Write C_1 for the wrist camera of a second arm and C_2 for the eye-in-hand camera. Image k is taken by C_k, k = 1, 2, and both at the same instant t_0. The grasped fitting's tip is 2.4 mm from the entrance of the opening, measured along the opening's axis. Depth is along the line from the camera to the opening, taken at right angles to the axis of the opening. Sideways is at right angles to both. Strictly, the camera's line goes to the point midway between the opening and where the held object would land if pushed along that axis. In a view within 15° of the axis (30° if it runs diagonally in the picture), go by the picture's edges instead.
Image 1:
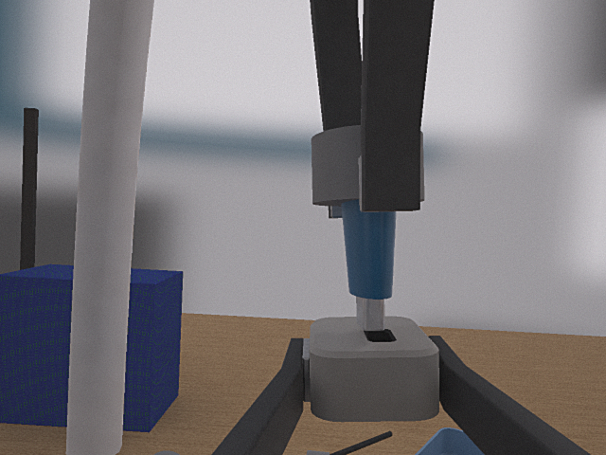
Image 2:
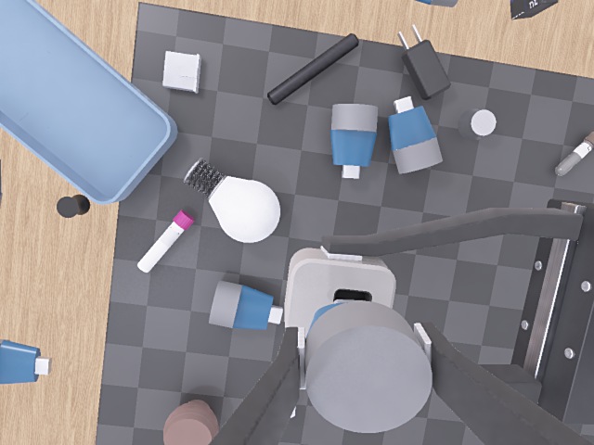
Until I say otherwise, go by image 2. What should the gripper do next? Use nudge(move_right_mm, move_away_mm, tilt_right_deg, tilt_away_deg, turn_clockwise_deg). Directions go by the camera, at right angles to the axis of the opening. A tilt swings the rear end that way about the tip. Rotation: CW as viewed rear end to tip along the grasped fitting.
nudge(2.3, -1.7, 3, 1, 5)

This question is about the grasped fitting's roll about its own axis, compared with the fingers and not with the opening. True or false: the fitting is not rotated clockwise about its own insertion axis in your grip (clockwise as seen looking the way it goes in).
False

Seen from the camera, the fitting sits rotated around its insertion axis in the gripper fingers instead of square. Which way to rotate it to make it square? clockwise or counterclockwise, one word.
counterclockwise
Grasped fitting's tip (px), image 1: [370, 326]
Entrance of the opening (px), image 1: [379, 335]
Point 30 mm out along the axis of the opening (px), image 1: [378, 239]
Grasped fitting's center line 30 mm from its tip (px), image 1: [368, 231]
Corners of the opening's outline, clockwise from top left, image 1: [365, 329], [387, 328], [394, 341], [370, 341]
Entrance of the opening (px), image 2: [352, 299]
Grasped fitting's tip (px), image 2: [349, 307]
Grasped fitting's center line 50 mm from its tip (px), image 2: [364, 364]
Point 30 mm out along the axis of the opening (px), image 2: [365, 328]
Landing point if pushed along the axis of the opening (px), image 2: [349, 305]
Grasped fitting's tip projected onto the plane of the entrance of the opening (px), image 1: [370, 334]

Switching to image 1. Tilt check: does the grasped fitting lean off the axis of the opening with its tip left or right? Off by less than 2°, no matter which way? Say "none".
none

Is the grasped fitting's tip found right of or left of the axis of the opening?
Left

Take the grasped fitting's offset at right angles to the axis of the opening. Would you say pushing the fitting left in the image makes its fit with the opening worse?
Yes

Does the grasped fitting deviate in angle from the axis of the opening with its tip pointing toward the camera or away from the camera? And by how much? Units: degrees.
Toward, 3°
